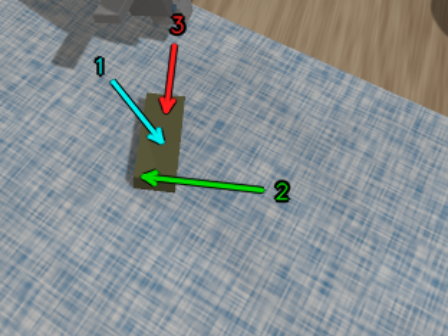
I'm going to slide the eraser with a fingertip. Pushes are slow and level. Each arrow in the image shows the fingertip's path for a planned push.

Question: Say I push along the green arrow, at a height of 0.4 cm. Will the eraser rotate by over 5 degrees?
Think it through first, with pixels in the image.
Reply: The push goes from (262, 190) to (144, 176).
In the image, it goes mostly left.
The center of mass is at (160, 140).
The push's line passes below the center of mass.
Pushing left, below the center of mass, turns it clockwise.
Answer: Yes.
